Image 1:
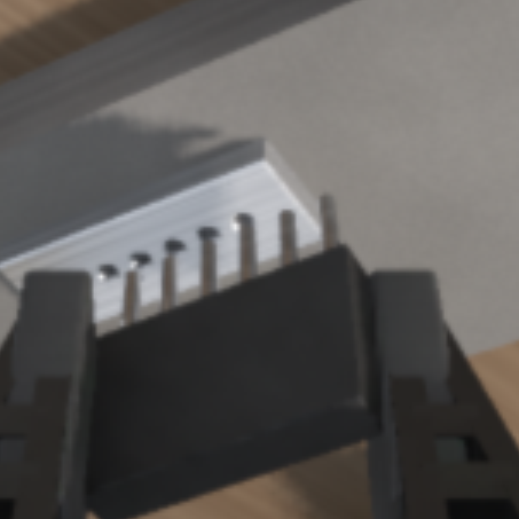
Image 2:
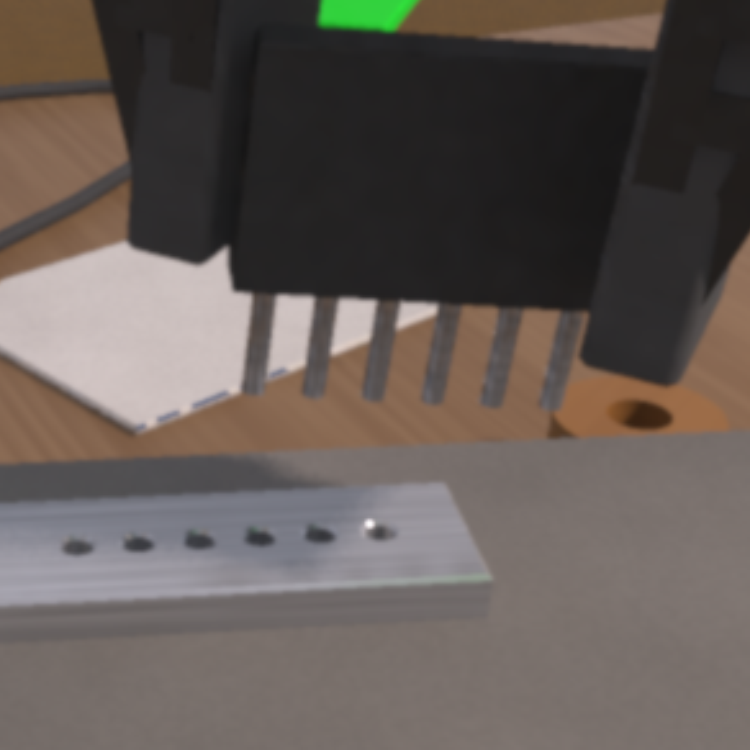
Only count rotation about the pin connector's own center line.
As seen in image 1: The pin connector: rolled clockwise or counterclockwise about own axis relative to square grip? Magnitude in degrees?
28.2° counterclockwise
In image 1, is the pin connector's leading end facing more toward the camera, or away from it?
Away
